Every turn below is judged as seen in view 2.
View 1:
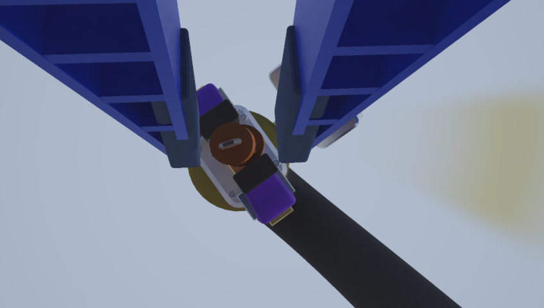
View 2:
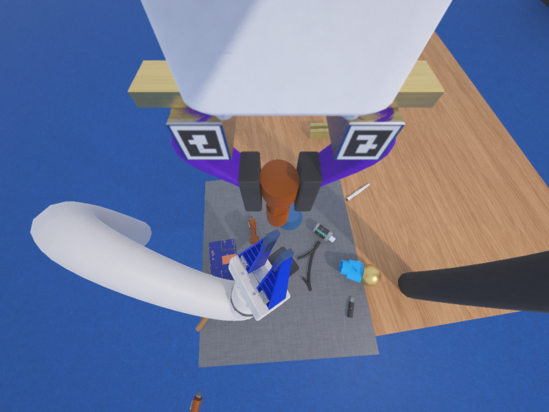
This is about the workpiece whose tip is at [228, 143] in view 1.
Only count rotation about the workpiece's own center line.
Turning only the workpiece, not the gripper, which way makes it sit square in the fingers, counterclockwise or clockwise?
Clockwise

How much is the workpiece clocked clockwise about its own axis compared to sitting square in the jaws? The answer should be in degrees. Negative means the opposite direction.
-17.7
